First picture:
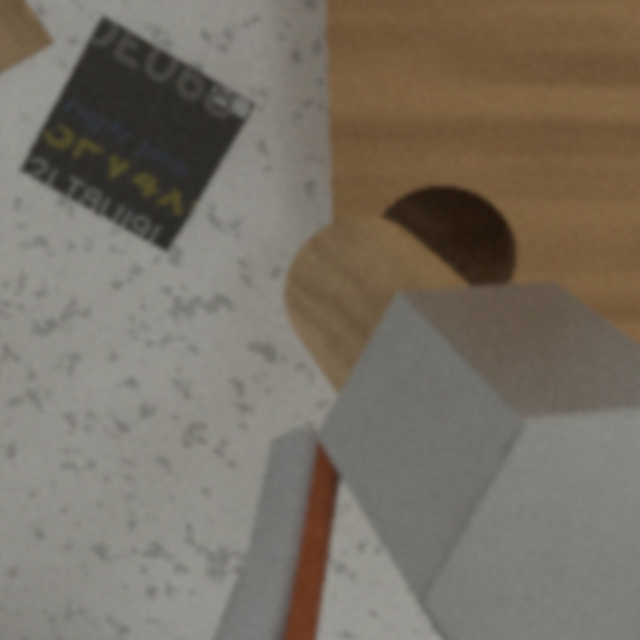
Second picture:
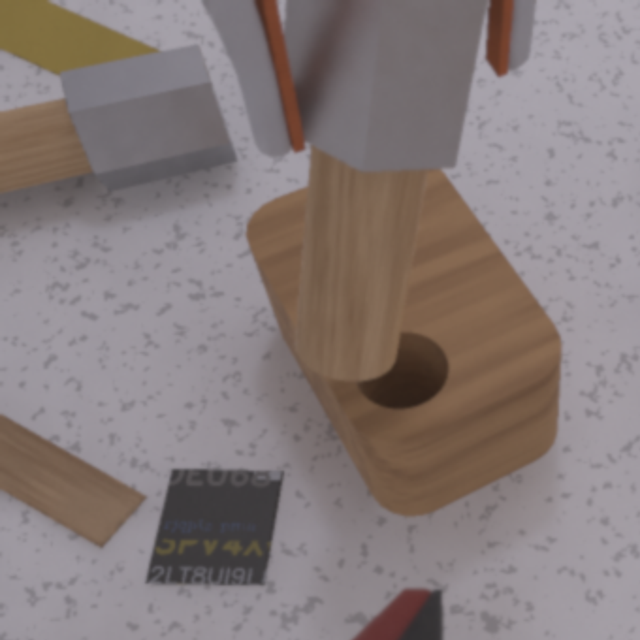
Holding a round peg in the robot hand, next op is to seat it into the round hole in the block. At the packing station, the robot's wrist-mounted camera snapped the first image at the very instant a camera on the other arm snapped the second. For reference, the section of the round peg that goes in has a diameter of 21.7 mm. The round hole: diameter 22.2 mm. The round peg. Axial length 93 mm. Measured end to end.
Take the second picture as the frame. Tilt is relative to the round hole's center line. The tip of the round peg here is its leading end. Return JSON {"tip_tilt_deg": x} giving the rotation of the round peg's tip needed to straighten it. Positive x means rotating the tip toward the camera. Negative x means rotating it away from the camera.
{"tip_tilt_deg": -12}
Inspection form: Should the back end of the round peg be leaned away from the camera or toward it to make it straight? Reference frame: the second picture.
The back end should be leaned 12° toward the camera.
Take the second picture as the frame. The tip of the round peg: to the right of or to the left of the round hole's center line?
Left
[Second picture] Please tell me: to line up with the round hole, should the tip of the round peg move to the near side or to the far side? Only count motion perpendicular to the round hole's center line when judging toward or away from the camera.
Far side
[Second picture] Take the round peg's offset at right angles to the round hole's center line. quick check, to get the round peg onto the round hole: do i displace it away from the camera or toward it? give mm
away from the camera, 2 mm
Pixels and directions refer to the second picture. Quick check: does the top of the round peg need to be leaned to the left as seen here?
Yes.
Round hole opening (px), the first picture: x=443, y=254
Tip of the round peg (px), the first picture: x=359, y=290
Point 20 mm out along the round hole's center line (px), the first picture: x=437, y=309
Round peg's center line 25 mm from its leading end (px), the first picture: x=406, y=343
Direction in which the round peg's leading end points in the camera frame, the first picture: [-0.33, -0.26, 0.91]
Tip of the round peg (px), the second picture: x=346, y=348
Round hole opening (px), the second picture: x=401, y=369
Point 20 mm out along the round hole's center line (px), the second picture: x=391, y=317
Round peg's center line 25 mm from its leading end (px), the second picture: x=358, y=253
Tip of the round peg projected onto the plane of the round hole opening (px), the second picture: x=357, y=387
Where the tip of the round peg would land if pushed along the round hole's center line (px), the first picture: x=369, y=249
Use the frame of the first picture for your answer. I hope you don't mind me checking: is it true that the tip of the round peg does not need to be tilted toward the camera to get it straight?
No
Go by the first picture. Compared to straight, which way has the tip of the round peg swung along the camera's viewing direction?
Away from the camera
